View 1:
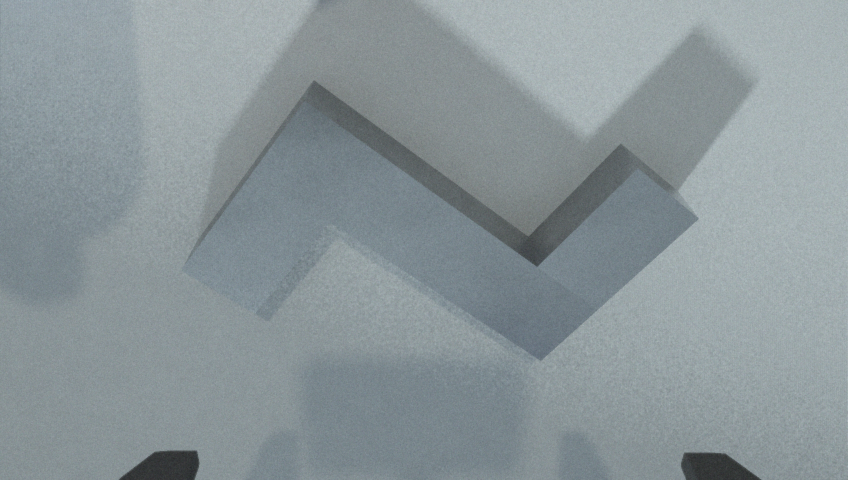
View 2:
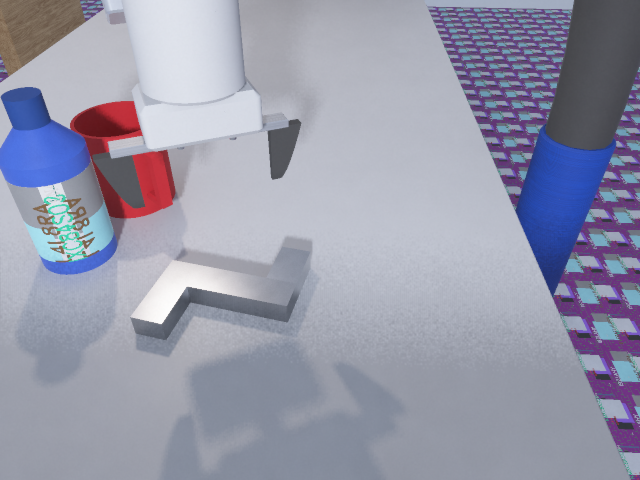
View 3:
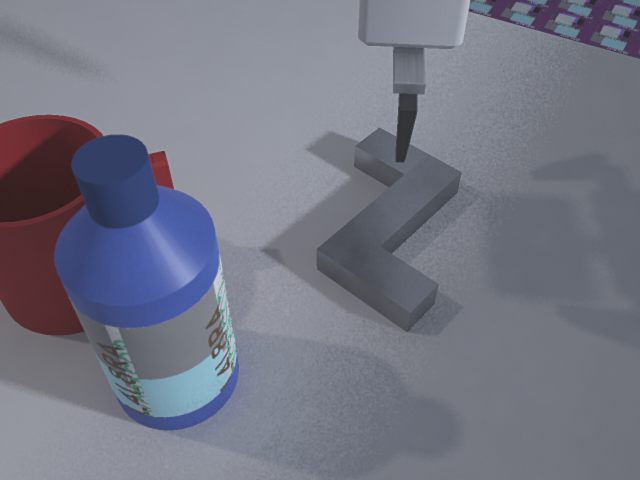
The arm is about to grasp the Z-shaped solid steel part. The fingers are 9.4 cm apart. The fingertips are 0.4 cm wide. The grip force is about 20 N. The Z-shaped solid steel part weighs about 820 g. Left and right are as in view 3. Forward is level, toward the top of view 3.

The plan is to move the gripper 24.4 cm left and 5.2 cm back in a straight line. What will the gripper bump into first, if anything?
The bottle
